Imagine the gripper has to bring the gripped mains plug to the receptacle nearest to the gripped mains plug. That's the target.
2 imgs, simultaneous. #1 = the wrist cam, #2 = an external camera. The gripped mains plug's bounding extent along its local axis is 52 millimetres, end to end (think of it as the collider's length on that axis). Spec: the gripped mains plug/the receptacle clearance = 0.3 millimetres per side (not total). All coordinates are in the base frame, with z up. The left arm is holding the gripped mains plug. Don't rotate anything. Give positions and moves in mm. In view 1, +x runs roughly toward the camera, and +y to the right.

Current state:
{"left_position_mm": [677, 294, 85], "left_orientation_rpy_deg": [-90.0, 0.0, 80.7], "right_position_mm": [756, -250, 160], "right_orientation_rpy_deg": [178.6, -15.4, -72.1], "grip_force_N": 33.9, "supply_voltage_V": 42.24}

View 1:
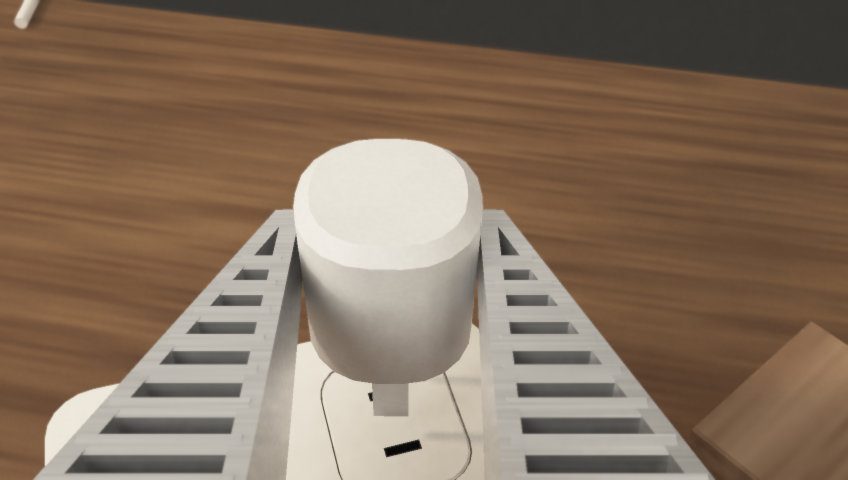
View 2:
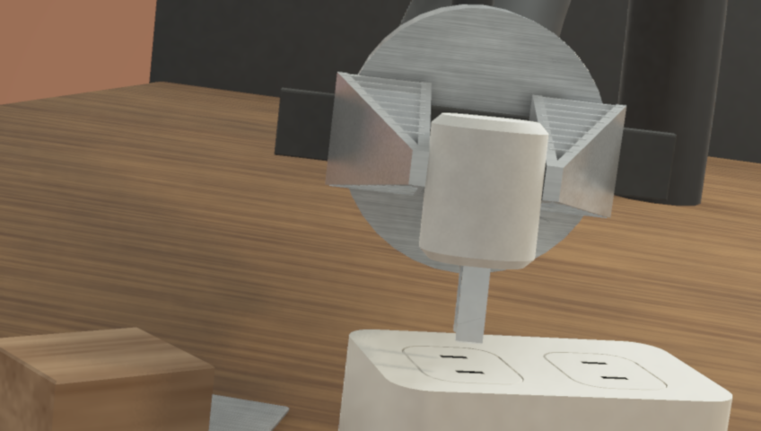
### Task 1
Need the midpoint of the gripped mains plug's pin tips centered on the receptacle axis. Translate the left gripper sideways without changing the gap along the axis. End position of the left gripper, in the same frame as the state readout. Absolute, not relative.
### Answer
[680, 294, 85]
